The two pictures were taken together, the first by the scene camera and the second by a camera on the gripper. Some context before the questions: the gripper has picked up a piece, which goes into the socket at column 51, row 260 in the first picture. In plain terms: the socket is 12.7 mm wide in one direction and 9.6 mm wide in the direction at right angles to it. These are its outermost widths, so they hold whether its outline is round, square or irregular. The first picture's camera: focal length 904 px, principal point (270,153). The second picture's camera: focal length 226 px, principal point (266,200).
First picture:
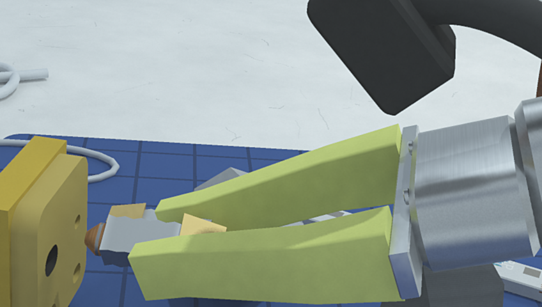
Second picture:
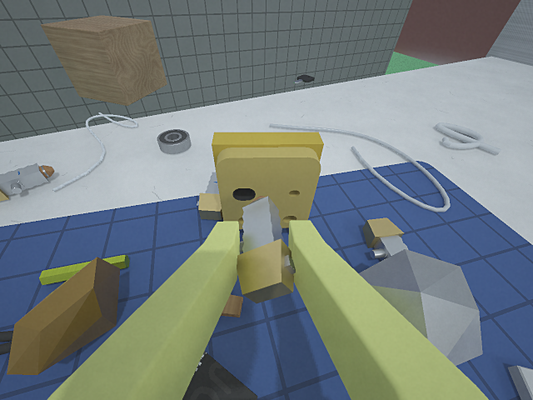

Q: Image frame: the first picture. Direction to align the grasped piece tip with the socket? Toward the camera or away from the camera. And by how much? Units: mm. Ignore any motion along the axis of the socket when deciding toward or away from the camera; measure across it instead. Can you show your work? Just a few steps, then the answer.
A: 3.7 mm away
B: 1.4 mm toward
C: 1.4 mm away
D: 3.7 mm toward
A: The first picture: tip at (86,237), socket at (51,260)
The second picture: tip at (260,198), socket at (244,194)
Let g be the gap along the axis, d the offset away from the first picture's camera, and s the offset downward in the first picture
s ≈ -9.6 mm
In the first picture it looks 10.2 mm out along the axis: 0.96 g + 0.28 d = 10.2
In the second picture it looks 8.1 mm across the axis (right is positive): 0.86 d - 0.51 s = 8.1
Solving: g = 9.5 mm, d = 3.7 mm
=> D
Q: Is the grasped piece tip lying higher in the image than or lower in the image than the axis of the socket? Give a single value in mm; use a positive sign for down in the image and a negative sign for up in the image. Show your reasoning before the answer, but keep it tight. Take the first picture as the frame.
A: Tip at (86,237), socket at (51,260)
Gap along the axis ≈ 9.6 mm
Pushed straight in, it lands at (59,233)
Its miss has a component of 27.9 px up in the image
Scale that way ≈ 2.91 px/mm
Offset = 27.9 / 2.91 = 9.6 mm
=> -9.6
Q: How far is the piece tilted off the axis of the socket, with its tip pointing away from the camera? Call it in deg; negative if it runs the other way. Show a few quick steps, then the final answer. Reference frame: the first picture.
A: If it were straight, the piece would be seen about 75° from end-on
It's seen about 75° from end-on
Its back end leans 75 - 75 = 0°
=> 0
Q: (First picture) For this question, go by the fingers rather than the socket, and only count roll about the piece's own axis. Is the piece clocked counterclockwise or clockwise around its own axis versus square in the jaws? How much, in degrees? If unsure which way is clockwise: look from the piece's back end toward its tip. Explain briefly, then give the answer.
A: Across its tip, its midline runs from (84,243) to (88,231)
Square in the fingers, that would run from (84,241) to (88,234)
So it's rolled about 28° counterclockwise
=> 28° counterclockwise
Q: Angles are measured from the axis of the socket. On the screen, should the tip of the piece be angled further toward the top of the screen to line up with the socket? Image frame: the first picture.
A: Yes
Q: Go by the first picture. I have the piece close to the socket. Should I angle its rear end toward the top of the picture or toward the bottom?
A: Bottom
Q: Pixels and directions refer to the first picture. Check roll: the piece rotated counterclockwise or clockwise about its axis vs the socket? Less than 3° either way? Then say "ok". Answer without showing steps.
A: Counterclockwise
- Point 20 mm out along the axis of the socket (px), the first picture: (108,269)
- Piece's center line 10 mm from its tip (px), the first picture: (114,240)
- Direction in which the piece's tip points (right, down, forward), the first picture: [-0.99, -0.10, 0.08]
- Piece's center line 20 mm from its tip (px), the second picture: (262,229)
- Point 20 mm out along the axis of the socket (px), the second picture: (243,223)
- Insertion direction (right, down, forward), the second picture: [-0.06, -0.71, 0.70]
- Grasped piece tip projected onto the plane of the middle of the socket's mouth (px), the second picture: (259,186)
